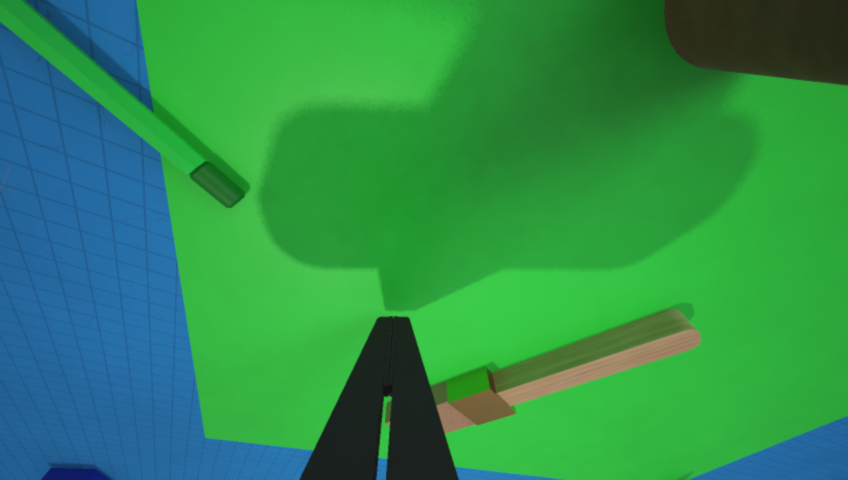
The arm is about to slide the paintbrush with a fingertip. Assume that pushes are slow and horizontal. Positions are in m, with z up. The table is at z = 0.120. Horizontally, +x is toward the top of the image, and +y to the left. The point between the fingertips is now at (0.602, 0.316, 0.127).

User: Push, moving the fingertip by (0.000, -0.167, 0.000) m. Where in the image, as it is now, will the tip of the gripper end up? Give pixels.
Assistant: (760, 317)

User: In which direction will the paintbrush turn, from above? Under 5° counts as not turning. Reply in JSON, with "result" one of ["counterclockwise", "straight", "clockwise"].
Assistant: {"result": "straight"}
